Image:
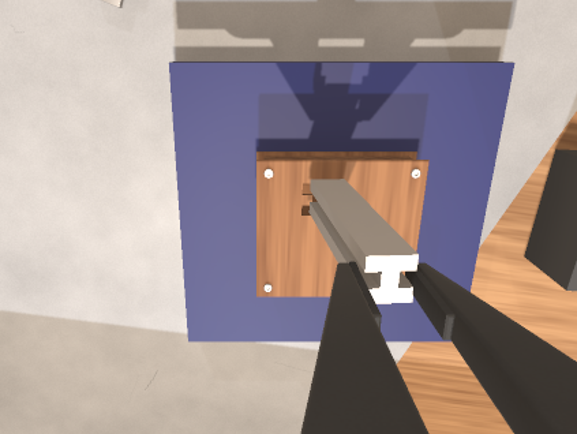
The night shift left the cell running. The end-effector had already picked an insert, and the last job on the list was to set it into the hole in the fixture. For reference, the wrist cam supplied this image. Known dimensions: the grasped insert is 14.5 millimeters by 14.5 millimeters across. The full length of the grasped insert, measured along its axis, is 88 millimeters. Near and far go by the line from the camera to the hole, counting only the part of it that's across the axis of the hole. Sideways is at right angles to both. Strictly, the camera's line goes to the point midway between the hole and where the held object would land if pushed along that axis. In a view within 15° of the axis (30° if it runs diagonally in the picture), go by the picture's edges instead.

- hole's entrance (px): (318, 200)
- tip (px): (326, 196)
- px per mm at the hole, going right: 2.2
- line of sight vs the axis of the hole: 17 degrees
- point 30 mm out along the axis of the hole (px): (326, 220)
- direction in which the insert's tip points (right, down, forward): [-0.08, -0.42, 0.91]
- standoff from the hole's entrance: 0.0091 m
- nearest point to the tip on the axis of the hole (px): (320, 205)
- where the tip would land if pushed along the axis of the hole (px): (324, 190)

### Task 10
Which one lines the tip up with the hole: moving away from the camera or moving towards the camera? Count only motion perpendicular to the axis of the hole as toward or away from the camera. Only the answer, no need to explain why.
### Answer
away

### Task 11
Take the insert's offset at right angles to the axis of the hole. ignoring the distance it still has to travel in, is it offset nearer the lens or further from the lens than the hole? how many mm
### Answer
nearer the lens, 3.0 mm

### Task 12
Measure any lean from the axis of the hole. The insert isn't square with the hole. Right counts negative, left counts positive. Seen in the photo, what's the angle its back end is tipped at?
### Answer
-4°

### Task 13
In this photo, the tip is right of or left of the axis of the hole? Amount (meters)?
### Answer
0.0038 m right

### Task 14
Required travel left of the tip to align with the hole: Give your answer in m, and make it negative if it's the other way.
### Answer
0.0038

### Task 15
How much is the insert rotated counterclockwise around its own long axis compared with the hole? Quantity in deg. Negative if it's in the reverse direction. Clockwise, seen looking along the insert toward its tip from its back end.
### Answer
0
